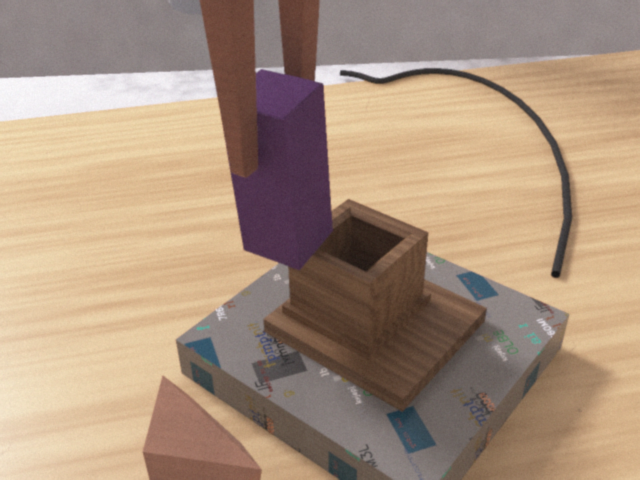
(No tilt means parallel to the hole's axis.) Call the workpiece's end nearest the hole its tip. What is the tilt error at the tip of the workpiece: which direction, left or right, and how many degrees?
Right, 3°
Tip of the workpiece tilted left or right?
Right
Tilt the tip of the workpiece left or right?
Left
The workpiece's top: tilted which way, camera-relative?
Toward the camera.
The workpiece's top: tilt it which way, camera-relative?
Away from the camera.
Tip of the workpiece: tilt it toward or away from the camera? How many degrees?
Toward, 5°
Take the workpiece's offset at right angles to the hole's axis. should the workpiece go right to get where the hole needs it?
yes
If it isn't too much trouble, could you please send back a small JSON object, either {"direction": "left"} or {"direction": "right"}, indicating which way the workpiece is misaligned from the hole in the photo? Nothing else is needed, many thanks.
{"direction": "left"}
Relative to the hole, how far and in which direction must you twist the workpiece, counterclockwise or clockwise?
Twist it 9° clockwise.
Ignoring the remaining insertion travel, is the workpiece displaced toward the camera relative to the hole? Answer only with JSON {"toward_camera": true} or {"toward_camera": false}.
{"toward_camera": true}
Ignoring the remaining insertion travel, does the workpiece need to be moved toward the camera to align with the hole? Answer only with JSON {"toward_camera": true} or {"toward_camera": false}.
{"toward_camera": false}
